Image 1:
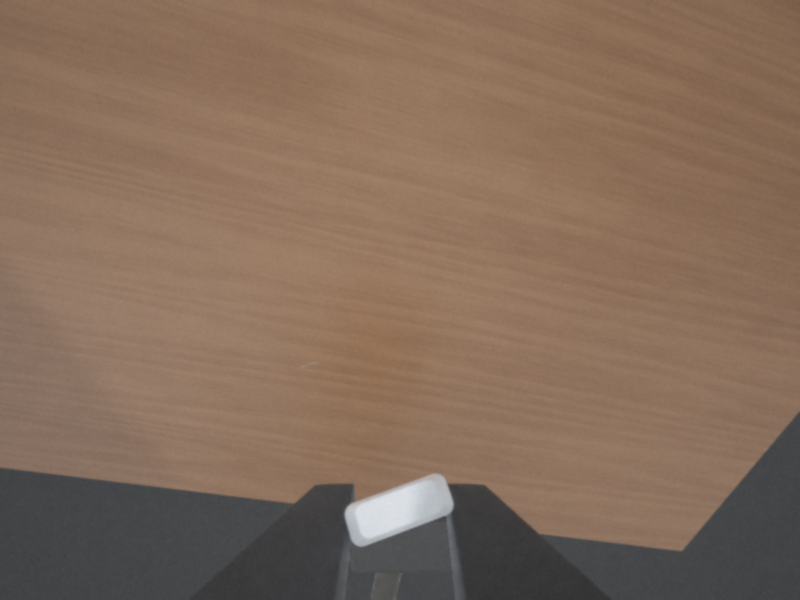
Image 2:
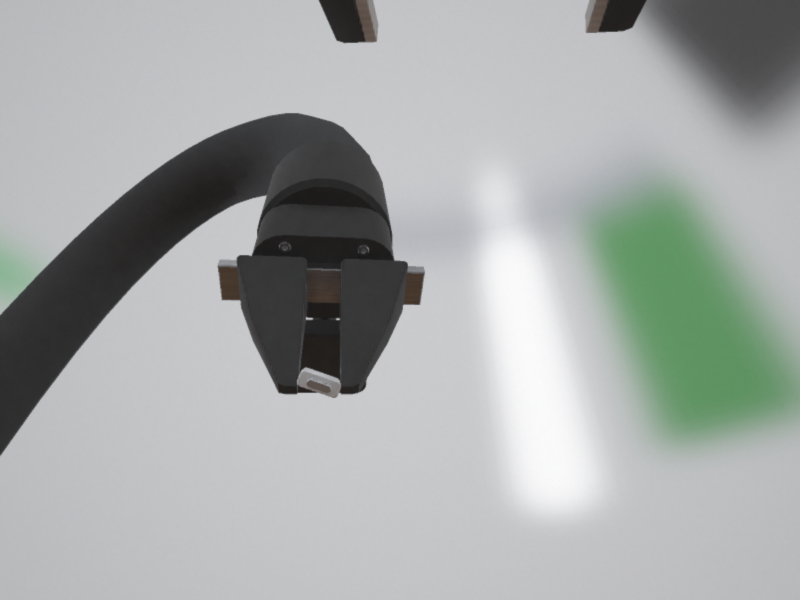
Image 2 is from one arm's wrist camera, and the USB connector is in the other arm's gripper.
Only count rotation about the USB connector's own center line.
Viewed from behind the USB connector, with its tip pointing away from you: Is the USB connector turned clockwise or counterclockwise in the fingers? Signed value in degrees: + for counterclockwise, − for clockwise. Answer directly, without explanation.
19
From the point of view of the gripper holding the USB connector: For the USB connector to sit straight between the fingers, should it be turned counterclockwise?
no
